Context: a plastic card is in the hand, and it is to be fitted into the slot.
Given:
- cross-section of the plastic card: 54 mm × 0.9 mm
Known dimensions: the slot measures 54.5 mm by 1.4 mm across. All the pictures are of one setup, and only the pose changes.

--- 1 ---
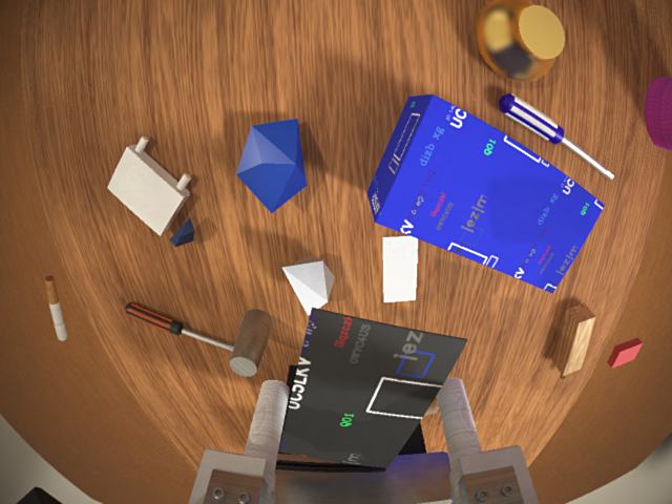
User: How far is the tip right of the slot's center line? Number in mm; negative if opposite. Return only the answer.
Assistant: 2.7
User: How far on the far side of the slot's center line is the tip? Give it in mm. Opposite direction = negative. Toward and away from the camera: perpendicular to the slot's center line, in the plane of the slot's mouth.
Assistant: -1.2
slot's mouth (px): [329, 466]
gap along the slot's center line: 8.3 mm

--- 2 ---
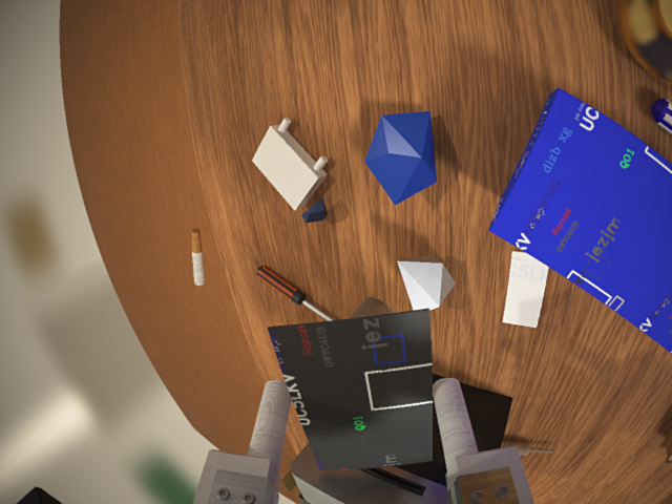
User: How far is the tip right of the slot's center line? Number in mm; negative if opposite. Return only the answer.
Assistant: 2.2
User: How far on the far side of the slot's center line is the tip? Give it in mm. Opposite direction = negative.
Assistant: -1.1
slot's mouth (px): [371, 468]
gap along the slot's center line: 4.2 mm

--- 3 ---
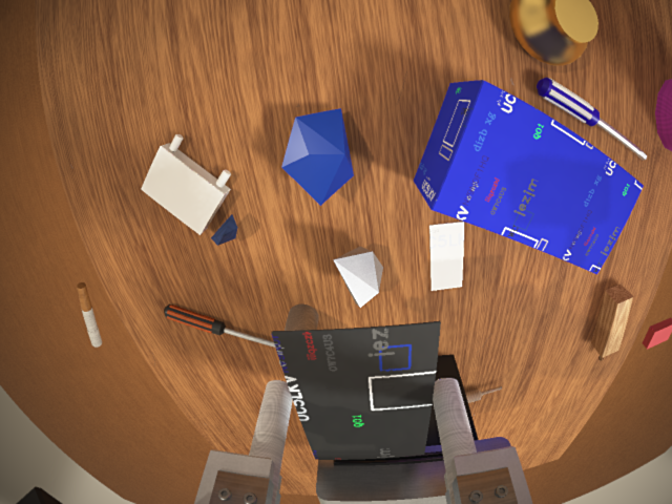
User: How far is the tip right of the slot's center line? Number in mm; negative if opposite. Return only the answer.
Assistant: -10.7
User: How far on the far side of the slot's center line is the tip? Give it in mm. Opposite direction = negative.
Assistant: -2.0
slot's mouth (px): [391, 458]
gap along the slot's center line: 2.6 mm

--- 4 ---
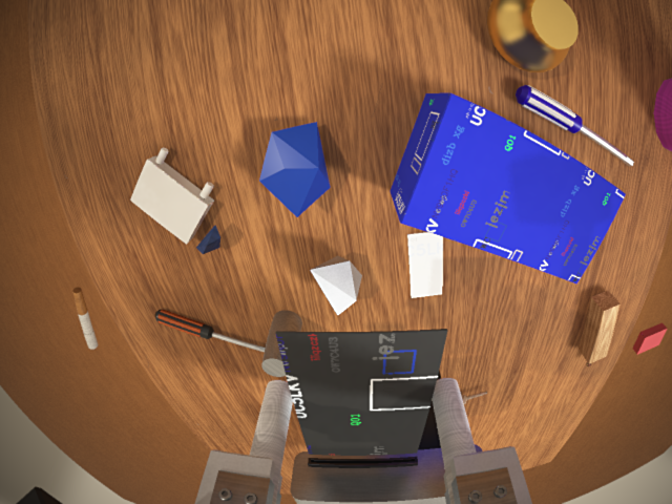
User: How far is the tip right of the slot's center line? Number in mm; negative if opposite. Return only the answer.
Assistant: 0.0
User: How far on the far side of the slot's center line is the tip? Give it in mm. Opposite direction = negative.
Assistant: 0.0
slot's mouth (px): [362, 462]
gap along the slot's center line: 9.4 mm

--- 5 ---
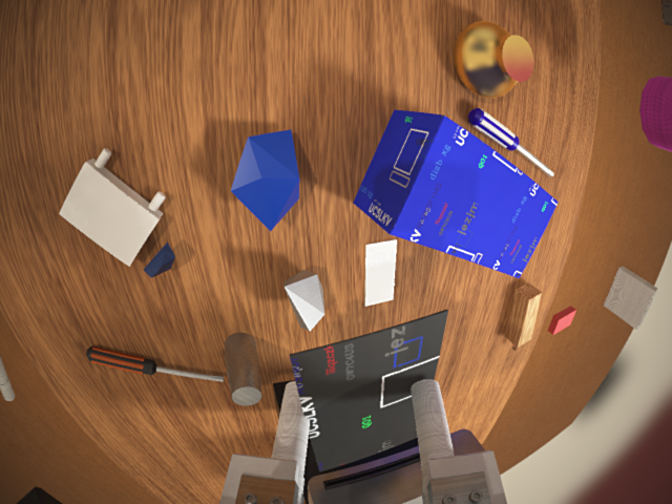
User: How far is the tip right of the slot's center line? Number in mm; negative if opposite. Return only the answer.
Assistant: -5.3
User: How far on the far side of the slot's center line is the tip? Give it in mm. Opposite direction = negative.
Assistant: 1.2
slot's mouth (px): [377, 470]
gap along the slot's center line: 13.2 mm
